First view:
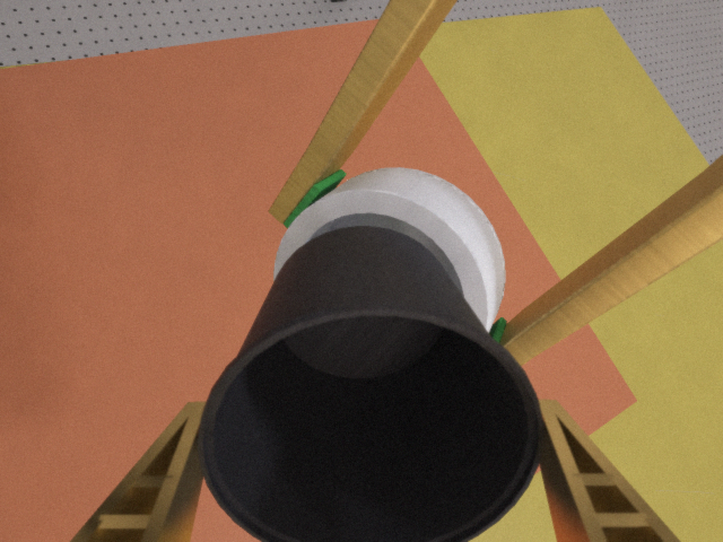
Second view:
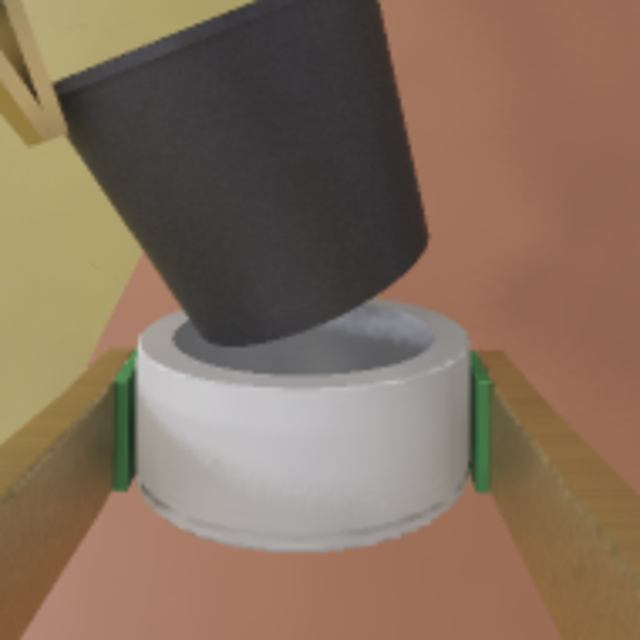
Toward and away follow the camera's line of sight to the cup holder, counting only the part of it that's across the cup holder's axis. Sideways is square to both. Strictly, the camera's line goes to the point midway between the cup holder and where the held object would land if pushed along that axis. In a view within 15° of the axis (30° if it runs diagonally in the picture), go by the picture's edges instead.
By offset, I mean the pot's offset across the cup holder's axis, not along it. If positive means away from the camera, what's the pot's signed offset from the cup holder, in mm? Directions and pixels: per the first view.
-2.6 mm

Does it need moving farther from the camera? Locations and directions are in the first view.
Yes.

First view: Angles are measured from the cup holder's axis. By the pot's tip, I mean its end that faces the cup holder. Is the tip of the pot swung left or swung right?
It's swung left.

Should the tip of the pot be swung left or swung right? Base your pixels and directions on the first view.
It should be swung right.

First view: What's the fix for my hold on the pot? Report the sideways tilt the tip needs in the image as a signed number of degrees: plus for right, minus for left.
23°
